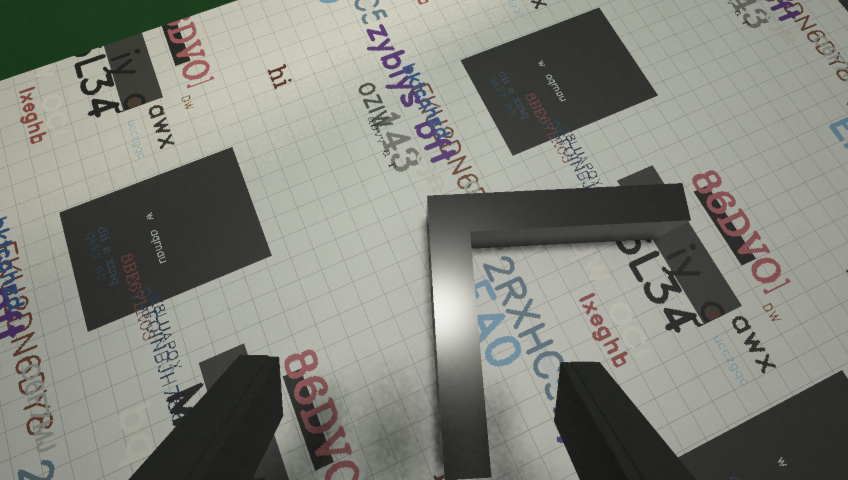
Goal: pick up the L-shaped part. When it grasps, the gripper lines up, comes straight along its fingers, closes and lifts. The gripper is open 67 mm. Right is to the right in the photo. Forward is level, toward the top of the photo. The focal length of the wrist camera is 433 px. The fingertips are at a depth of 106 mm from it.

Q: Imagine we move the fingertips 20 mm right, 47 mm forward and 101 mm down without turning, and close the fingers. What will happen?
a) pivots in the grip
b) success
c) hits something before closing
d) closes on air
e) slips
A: b

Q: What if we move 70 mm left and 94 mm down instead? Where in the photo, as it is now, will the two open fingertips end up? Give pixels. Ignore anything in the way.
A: (191, 373) and (339, 376)

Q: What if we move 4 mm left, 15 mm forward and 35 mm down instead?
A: (305, 332) and (508, 336)

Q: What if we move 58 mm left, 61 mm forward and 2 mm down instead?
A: (96, 160) and (333, 165)

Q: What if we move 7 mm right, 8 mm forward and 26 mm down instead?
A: (334, 354) and (553, 358)

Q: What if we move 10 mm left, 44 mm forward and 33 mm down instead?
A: (294, 245) and (489, 249)

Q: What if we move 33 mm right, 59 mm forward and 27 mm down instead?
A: (419, 199) and (616, 204)

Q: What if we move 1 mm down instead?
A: (283, 385) and (555, 391)

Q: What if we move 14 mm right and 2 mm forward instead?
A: (338, 378) and (611, 383)
